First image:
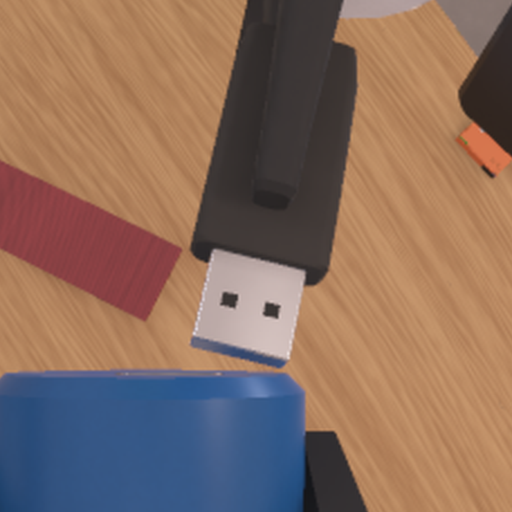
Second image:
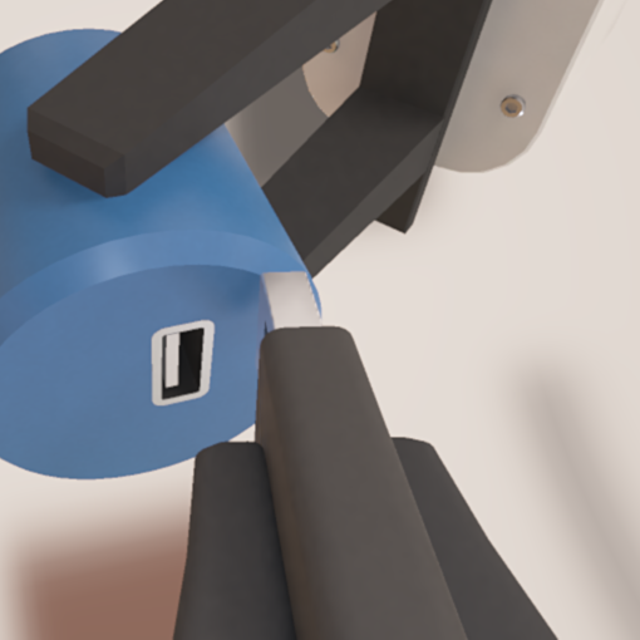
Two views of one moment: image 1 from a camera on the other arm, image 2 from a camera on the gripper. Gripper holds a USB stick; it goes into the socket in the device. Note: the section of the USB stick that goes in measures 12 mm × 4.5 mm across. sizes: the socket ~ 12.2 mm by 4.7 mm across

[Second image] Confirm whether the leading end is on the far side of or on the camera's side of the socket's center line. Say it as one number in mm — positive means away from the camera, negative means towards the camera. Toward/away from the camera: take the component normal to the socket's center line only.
-4.8
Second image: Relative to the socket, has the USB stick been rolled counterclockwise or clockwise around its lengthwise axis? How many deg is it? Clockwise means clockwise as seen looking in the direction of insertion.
0 degrees
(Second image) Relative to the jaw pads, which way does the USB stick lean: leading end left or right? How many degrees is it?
0 degrees
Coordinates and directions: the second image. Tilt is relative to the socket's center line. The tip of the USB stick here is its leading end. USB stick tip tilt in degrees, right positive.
9
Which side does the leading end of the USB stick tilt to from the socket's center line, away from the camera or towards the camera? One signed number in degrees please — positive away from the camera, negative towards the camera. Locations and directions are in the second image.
17
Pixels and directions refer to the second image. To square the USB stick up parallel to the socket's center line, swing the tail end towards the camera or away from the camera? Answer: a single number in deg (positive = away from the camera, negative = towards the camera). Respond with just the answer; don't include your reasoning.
17
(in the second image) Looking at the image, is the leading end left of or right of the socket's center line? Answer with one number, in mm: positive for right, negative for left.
11.5
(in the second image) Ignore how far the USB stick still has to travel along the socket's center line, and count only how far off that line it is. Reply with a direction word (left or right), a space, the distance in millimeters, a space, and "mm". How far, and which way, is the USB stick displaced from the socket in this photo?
right 11.5 mm
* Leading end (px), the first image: (238, 354)
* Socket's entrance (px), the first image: (169, 373)
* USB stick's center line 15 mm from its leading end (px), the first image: (261, 243)
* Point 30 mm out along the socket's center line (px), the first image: (169, 152)
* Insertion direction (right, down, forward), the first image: [0.00, 1.00, 0.05]
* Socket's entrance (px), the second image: (181, 365)
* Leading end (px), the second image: (279, 319)
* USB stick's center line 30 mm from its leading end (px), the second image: (344, 587)
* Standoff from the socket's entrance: 2.7 mm
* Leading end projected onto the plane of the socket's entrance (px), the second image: (269, 300)
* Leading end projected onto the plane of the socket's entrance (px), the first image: (238, 376)
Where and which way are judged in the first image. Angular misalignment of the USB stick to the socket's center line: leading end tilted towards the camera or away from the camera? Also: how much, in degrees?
Towards, 15 degrees
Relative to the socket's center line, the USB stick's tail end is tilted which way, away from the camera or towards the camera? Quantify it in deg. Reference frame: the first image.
Away, 15 degrees
